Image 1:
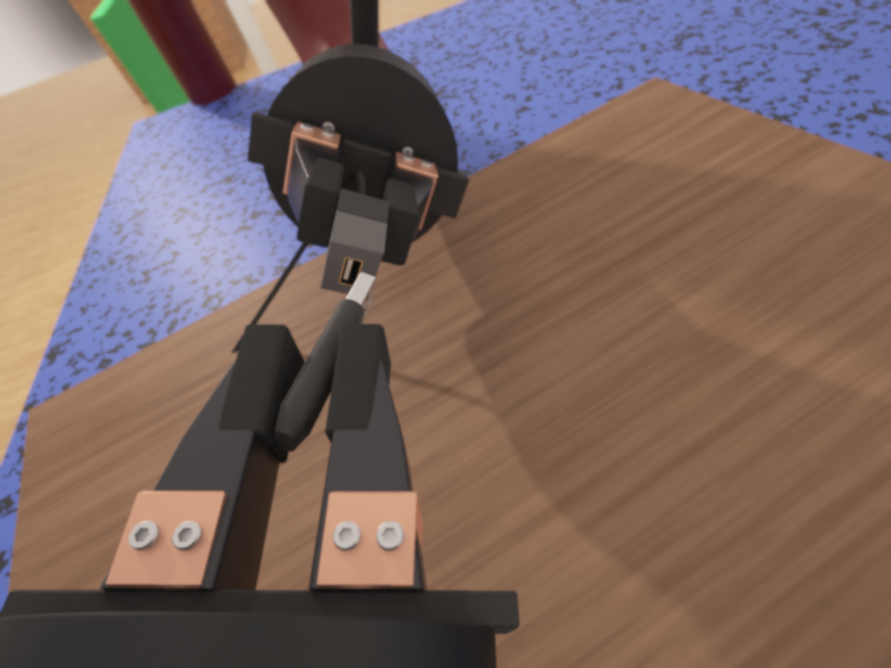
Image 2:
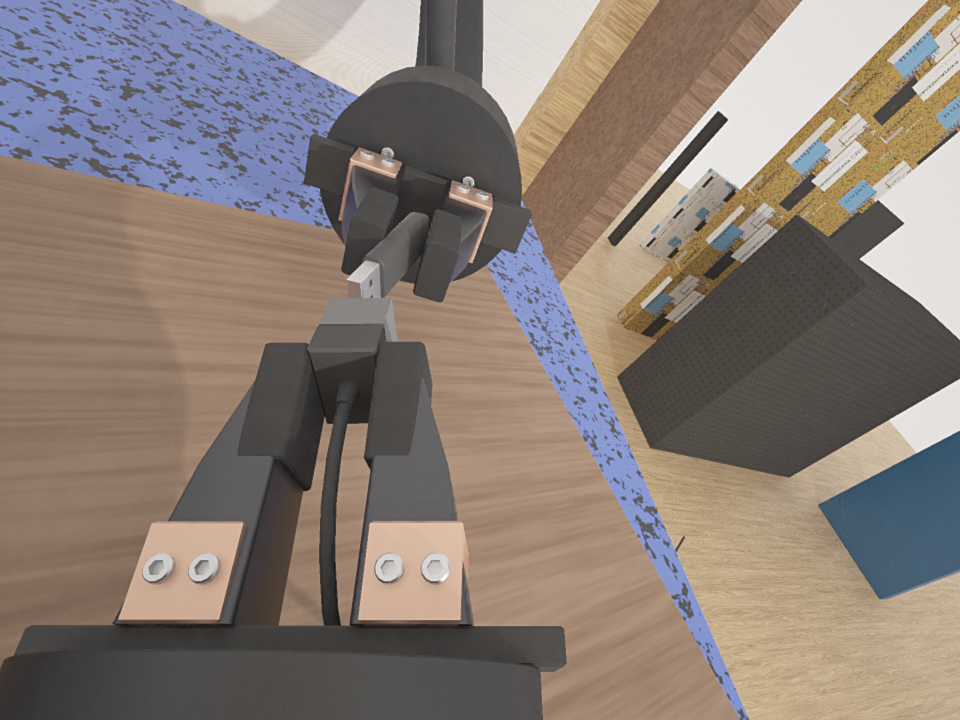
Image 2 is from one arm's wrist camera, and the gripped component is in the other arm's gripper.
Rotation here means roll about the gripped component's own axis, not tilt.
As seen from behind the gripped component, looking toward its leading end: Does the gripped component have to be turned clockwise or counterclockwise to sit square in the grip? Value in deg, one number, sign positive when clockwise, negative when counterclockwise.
-14.6

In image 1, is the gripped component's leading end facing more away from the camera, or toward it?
away

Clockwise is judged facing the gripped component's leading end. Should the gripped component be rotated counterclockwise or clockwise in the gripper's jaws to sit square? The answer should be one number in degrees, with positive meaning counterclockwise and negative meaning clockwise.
-14.6
